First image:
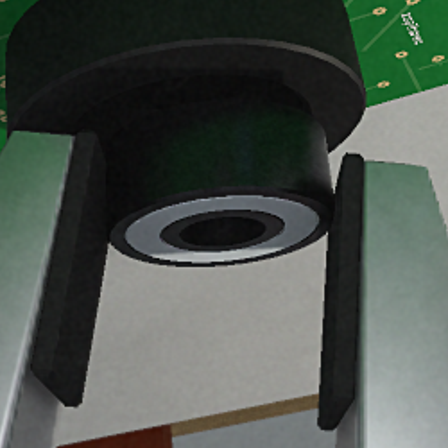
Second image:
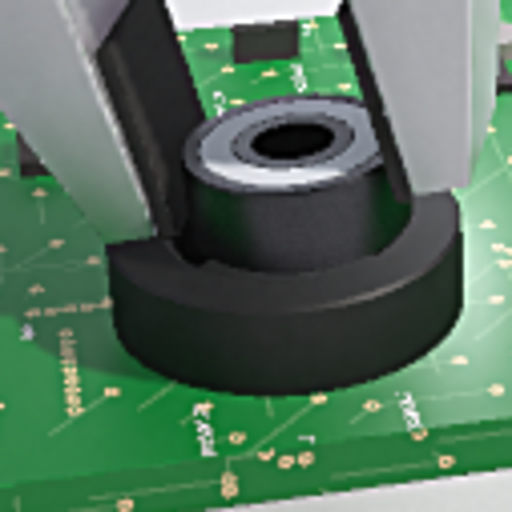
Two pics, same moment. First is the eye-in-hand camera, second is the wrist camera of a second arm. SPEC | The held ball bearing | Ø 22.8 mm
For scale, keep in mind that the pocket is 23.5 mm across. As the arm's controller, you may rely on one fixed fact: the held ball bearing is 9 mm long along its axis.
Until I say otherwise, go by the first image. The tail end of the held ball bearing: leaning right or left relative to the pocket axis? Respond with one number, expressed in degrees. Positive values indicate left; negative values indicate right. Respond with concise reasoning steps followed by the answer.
Leading end at (216,148)
10 mm back along its center line: (223,242)
If it were straight, that would be at (229,241)
The difference has a component of 5.7 px left
At about 10.19 px/mm, that's 5.7 / 10.19 = 0.6 mm
Its tail end leans asin(0.6 / 10) = 3° that way, so its leading end points right
Final answer: 3
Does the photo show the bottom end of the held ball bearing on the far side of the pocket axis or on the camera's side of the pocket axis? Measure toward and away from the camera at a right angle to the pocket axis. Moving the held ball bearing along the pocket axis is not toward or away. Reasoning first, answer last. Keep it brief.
The first image: leading end at (216,148), pocket at (191,134)
The second image: leading end at (302,218), pocket at (284,220)
Let g be the gap along the axis, d the offset away from the first image's camera, and s the offset to the right in the first image
s ≈ 2.3 mm
In the first image it looks 1.8 mm out along the axis: 0.91 g + 0.42 d - 0.01 s = 1.8
In the second image it looks 0.1 mm out along the axis: 0.88 g - 0.46 d - 0.11 s = 0.1
Solving: g = 1.3 mm, d = 1.6 mm
Final answer: far side
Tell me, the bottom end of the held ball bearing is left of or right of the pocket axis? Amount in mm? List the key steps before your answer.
Leading end at (216,148), pocket at (191,134)
Gap along the axis ≈ 1.2 mm
Pushed straight in, it lands at (215,137)
Its miss has a component of 22.7 px right
Scale that way ≈ 9.68 px/mm
Offset = 22.7 / 9.68 = 2.3 mm
Final answer: right, 2.3 mm
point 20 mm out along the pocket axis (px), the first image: (216,330)
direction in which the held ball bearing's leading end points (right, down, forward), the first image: [-0.10, -0.85, 0.52]
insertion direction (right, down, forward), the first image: [-0.15, -0.84, 0.52]
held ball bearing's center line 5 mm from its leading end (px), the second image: (297,175)
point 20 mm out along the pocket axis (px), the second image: (273,45)
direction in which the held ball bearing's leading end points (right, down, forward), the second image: [0.06, 0.90, 0.44]
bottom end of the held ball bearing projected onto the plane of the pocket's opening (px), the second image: (303,228)
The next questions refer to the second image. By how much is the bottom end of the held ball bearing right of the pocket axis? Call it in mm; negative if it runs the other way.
1.9
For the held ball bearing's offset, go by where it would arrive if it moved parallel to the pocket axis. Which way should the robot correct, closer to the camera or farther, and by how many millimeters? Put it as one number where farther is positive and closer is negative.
+2.1 mm
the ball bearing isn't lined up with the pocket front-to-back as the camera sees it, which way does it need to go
back, away from the camera
